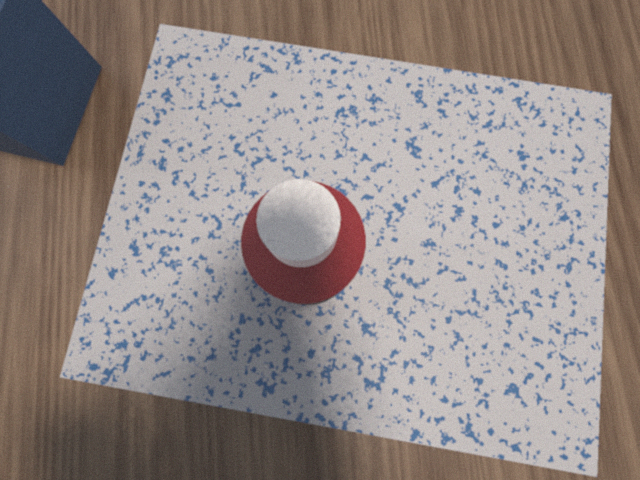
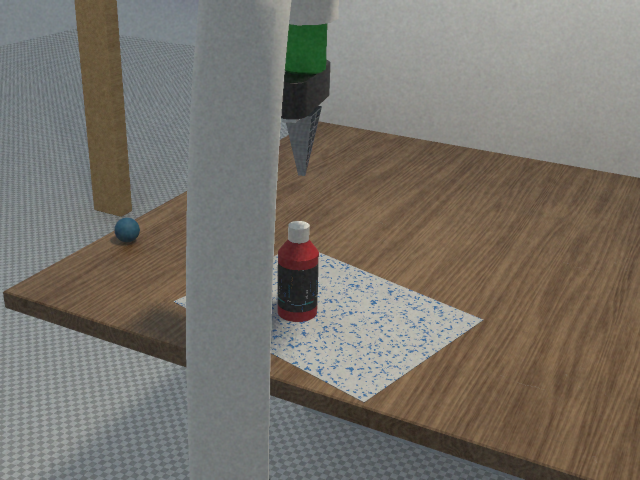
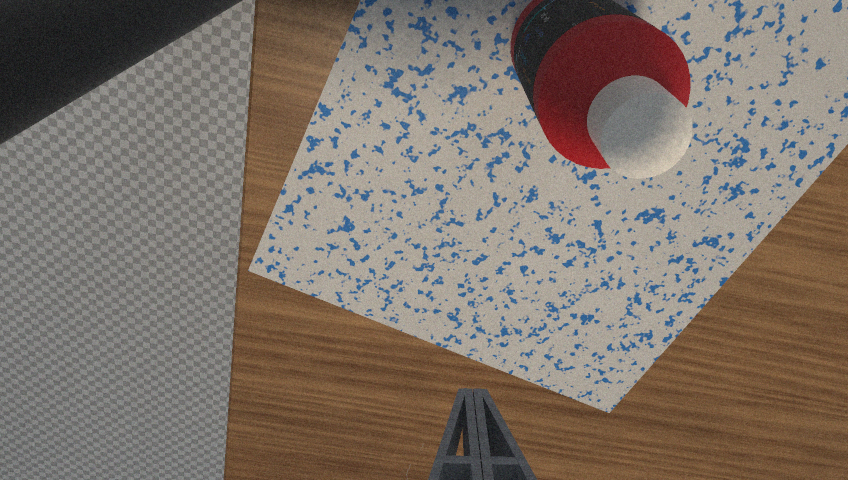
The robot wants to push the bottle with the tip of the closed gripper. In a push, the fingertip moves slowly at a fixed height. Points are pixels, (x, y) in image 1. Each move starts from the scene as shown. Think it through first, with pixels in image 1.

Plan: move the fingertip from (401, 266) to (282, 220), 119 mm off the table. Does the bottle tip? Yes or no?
Center of mass: (306, 252)
The push is 119 mm up, and the edge of the base is 27 mm past the center of mass.
Tipping takes table friction over about 0.2, and most tables have more.
Answer: Yes

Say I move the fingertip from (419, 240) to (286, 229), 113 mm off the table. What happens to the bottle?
Center of mass: (306, 252)
The push is 113 mm up, and the edge of the base is 27 mm past the center of mass.
Tipping takes table friction over about 0.2, and most tables have more.
Answer: It starts to tip over.
